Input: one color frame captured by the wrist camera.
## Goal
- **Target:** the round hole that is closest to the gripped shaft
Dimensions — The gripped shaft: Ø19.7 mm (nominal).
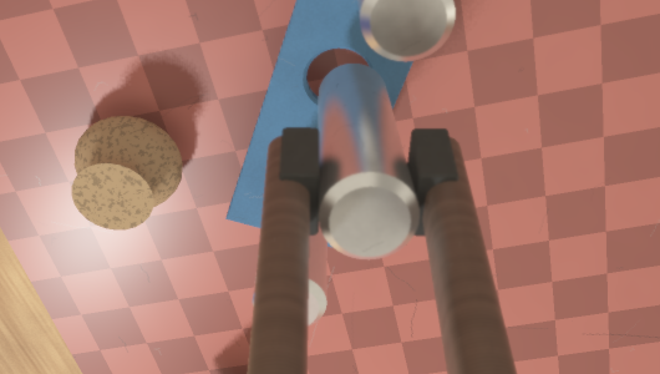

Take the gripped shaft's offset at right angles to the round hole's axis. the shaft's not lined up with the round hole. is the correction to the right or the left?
to the left

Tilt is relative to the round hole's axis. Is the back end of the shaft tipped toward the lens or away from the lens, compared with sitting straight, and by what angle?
Toward the lens, 6°

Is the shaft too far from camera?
No

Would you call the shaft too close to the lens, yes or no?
Yes
